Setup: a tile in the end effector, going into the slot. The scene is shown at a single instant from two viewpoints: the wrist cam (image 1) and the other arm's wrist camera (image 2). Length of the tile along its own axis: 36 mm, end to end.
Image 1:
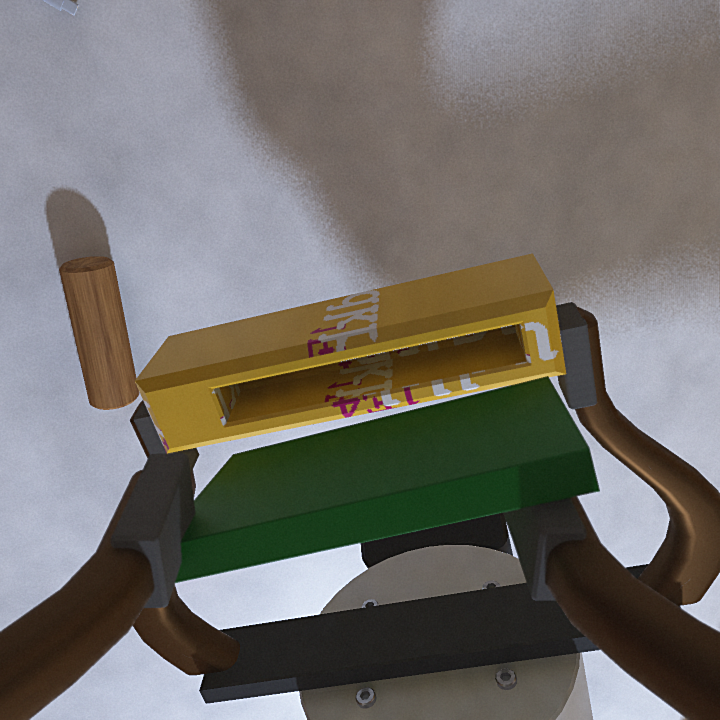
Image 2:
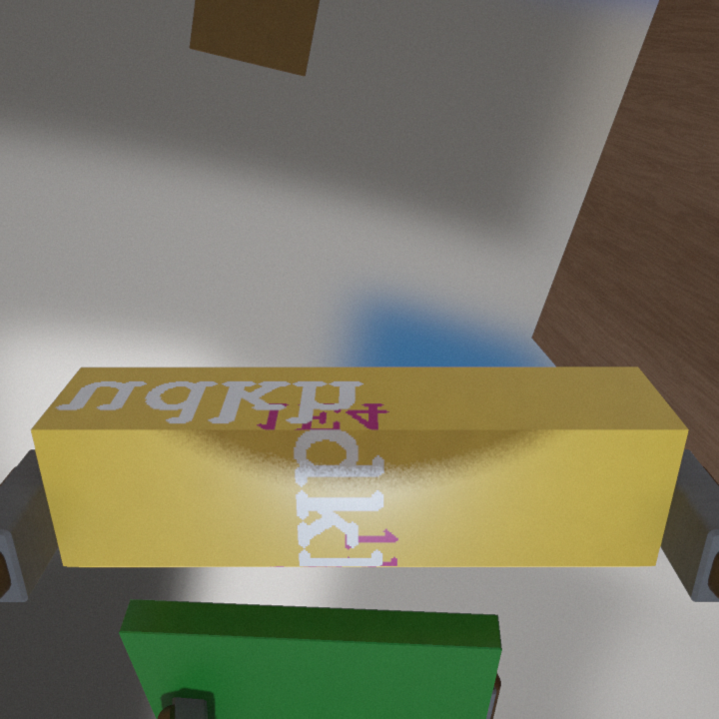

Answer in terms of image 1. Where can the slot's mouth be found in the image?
(366, 376)
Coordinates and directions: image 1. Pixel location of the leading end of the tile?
(388, 431)
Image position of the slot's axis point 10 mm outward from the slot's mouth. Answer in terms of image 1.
(363, 402)
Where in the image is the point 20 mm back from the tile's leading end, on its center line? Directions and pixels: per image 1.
(377, 473)
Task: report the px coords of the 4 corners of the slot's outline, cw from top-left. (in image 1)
(212, 390), (520, 324), (527, 363), (225, 424)
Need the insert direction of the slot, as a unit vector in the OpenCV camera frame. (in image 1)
[0.06, -0.43, 0.90]
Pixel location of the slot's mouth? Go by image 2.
(331, 535)
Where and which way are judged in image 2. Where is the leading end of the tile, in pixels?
(309, 622)
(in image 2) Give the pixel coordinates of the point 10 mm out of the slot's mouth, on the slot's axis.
(332, 584)
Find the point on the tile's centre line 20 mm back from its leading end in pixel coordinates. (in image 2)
(316, 685)
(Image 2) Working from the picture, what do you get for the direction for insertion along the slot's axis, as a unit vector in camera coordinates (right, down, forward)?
[0.00, -0.90, -0.44]
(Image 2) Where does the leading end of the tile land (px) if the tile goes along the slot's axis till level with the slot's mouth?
(307, 560)
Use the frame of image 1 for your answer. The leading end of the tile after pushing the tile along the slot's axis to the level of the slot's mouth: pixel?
(389, 397)
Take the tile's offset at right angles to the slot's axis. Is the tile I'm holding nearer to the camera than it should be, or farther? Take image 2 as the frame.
It's nearer than it should be.
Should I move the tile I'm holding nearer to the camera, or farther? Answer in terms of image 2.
I should move it farther.
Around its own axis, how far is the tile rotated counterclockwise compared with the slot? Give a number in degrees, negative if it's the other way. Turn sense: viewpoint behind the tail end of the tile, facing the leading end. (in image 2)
+3.1
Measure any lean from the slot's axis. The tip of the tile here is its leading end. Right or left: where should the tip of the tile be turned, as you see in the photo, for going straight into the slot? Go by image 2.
right
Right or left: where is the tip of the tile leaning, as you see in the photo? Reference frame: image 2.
left
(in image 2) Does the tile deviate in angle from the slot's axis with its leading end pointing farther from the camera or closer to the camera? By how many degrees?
13.2 deg closer
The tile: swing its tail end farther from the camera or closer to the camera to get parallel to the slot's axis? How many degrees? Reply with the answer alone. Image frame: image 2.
13.2 deg closer
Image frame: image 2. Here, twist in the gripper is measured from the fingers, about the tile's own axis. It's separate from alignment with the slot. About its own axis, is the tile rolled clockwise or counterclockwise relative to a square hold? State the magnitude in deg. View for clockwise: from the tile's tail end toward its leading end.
16.1 deg counterclockwise
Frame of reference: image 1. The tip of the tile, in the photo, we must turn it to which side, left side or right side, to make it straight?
left
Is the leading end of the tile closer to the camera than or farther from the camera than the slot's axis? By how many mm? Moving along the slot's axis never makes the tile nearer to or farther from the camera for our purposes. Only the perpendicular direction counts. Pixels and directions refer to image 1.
4.2 mm farther
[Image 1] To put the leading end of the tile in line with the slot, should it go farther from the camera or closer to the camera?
Closer
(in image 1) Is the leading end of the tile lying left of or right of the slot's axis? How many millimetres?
4.8 mm right
